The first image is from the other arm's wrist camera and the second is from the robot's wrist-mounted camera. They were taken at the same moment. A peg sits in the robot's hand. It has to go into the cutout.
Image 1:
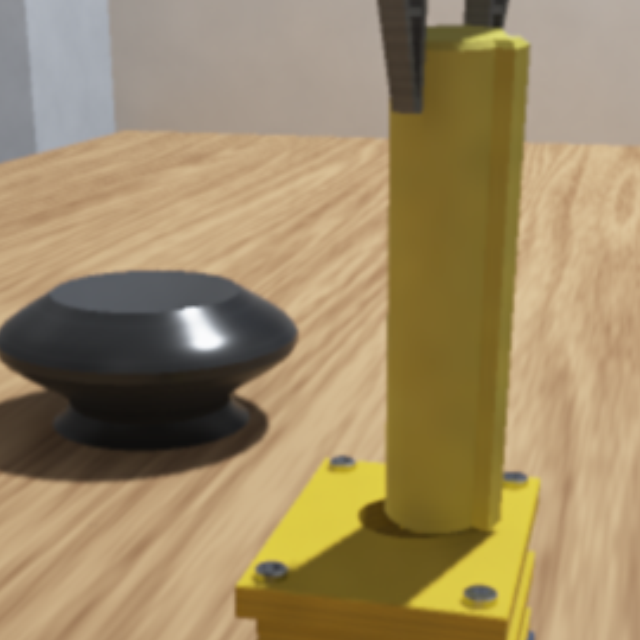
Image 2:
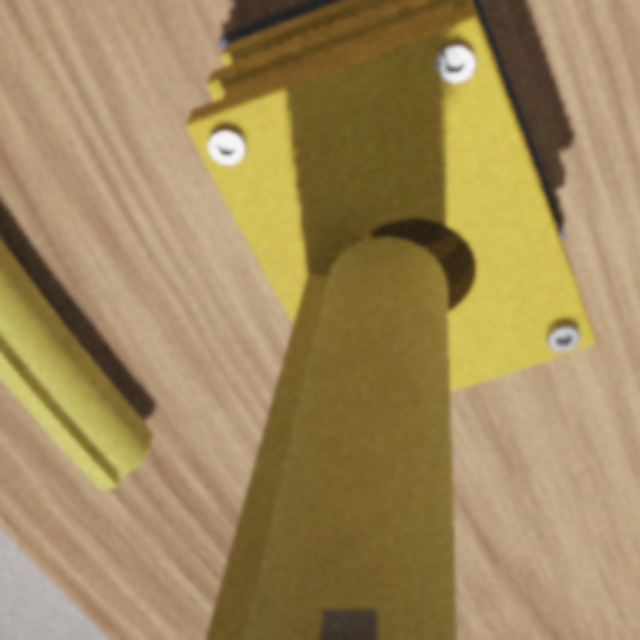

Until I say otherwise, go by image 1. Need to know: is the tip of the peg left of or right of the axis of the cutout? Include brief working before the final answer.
Tip at [435, 512], cutout at [410, 516]
Gap along the axis ≈ 1.2 mm
Pushed straight in, it lands at [434, 518]
Its miss has a component of 24.8 px right
Scale that way ≈ 4.81 px/mm
Offset = 24.8 / 4.81 = 5.2 mm
Answer: right

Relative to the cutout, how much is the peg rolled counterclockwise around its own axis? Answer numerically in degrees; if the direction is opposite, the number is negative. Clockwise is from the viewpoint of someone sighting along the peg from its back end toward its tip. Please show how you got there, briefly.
Across its tip, its midline runs from [390, 498] to [481, 527]
Matched to the cutout, that would run from [383, 507] to [487, 518]
So it's rolled about 21° clockwise
Answer: -21

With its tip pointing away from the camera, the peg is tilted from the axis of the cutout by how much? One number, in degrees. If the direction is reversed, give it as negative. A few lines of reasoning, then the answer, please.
Tip at [435, 512]
50 mm back along its center line: [442, 283]
If it were straight, that would be at [445, 274]
The difference has a component of 6.6 px toward the camera
At about 1.14 px/mm, that's 6.6 / 1.14 = 5.8 mm
Its back end leans asin(5.8 / 50) = 7° that way, so its tip points away from the camera
Answer: 7
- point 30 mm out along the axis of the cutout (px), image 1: [414, 378]
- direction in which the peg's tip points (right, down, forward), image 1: [0.02, 0.88, 0.48]
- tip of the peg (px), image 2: [387, 287]
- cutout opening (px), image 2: [413, 272]
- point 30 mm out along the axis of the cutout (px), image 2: [419, 385]
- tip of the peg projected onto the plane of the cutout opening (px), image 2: [387, 283]

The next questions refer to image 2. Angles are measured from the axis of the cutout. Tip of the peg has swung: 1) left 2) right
2
